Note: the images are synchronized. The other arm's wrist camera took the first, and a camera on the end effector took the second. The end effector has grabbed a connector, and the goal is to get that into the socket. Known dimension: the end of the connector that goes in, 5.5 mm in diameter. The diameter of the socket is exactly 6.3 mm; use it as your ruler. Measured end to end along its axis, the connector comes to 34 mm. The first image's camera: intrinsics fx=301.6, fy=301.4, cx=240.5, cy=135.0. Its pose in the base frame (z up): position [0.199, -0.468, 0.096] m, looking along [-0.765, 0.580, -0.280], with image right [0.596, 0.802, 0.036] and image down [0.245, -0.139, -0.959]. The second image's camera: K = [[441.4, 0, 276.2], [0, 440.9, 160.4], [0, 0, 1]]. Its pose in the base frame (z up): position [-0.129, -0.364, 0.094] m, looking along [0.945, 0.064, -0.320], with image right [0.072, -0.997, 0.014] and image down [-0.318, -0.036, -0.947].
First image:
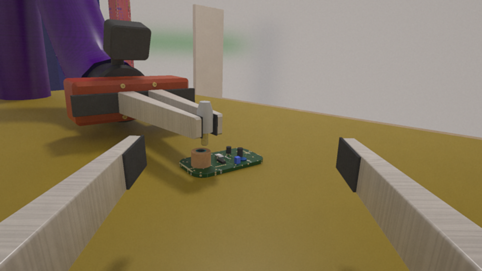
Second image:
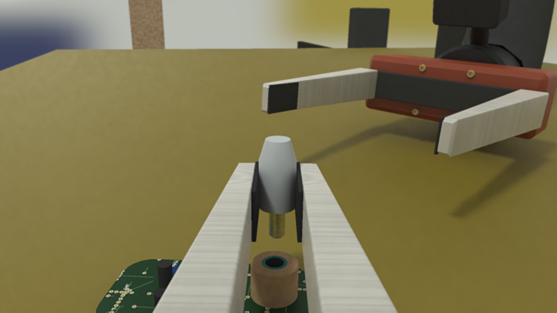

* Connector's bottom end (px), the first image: (204, 145)
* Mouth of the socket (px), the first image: (200, 150)
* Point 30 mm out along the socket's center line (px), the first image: (200, 114)
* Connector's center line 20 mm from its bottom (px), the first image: (204, 120)
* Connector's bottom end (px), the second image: (276, 235)
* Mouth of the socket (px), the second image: (274, 262)
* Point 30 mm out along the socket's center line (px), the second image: (275, 177)
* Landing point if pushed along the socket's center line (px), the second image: (276, 252)
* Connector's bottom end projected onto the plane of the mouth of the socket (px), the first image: (204, 152)
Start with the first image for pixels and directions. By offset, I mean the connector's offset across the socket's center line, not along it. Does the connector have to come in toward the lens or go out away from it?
out
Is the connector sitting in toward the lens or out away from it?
in
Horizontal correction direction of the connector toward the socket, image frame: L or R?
L
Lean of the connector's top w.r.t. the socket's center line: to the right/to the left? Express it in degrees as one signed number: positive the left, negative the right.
0
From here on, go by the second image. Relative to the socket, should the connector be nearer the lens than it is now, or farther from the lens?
Nearer
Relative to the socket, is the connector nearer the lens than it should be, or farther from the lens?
Farther
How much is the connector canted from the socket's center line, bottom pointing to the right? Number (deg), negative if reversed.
0
